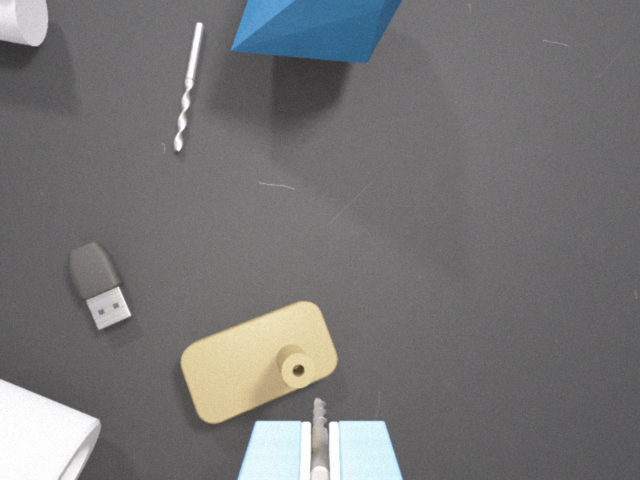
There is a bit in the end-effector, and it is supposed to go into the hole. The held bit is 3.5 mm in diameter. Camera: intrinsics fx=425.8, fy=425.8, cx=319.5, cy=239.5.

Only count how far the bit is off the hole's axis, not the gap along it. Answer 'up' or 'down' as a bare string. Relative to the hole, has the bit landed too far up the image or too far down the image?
down

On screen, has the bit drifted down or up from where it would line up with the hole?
Down

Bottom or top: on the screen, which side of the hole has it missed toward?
bottom

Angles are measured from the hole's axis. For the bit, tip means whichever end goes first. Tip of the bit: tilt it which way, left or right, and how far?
10° to the left

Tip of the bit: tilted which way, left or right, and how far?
10° to the right

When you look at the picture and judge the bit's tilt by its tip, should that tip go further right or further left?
The tip should go further left.

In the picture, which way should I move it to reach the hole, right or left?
left

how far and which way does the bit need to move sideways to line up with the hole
5.4 mm left
